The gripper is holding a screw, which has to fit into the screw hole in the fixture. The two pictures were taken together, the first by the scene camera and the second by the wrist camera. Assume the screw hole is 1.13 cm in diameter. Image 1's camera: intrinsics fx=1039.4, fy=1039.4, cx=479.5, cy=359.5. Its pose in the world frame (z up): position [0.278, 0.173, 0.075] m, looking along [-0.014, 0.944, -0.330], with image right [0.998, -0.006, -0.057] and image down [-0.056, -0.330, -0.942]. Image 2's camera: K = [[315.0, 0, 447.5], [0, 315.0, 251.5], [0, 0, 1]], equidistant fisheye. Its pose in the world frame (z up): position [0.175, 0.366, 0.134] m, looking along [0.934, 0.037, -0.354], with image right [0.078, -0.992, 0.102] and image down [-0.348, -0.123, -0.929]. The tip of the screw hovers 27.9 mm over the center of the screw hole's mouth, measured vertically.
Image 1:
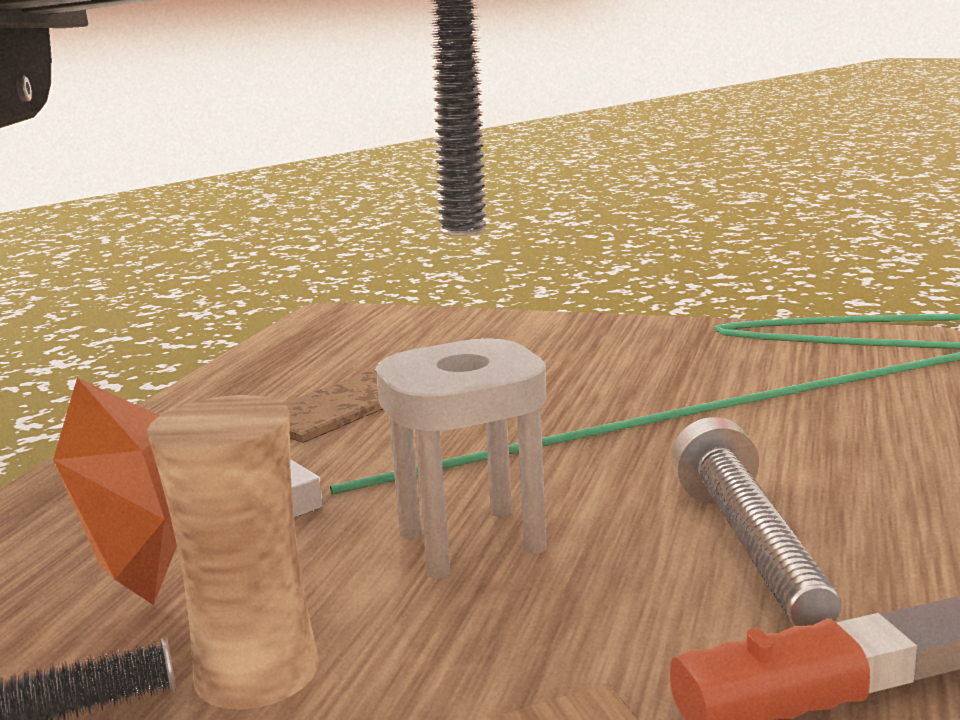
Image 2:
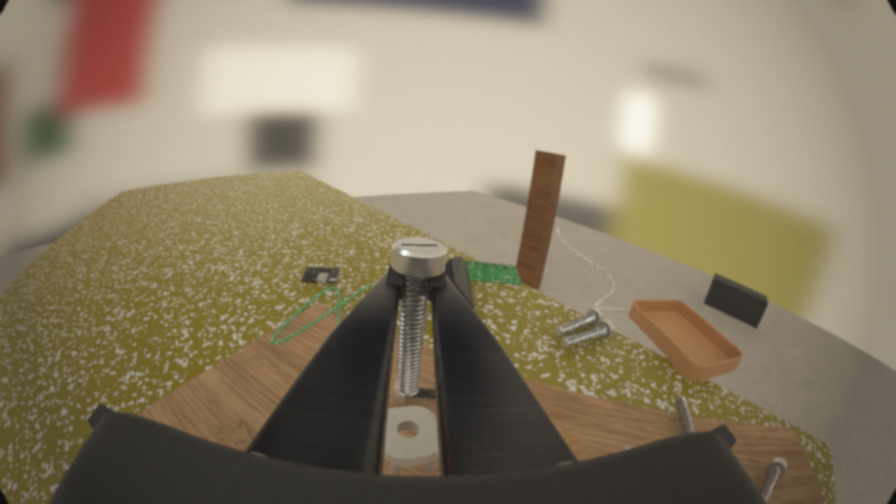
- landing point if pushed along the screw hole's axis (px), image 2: (406, 426)
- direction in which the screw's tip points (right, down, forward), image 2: [-0.12, 0.94, 0.33]
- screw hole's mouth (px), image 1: (462, 362)
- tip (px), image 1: (462, 230)
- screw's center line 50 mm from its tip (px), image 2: (415, 290)
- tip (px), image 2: (407, 389)
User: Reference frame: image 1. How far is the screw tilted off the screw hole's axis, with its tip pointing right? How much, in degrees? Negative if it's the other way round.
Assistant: -1
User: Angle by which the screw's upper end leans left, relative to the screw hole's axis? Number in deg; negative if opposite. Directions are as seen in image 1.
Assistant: -1
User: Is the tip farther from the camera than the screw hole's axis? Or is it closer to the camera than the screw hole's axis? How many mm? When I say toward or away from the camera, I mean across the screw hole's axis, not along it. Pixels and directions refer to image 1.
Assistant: farther, 1.3 mm
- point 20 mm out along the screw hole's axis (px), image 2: (409, 404)
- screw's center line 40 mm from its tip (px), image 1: (455, 24)
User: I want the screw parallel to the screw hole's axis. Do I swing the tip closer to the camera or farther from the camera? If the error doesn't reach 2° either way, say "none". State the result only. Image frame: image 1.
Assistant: none
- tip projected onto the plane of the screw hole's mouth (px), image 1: (470, 360)
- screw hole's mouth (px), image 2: (408, 429)
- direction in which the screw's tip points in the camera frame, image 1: [0.03, 0.94, 0.35]
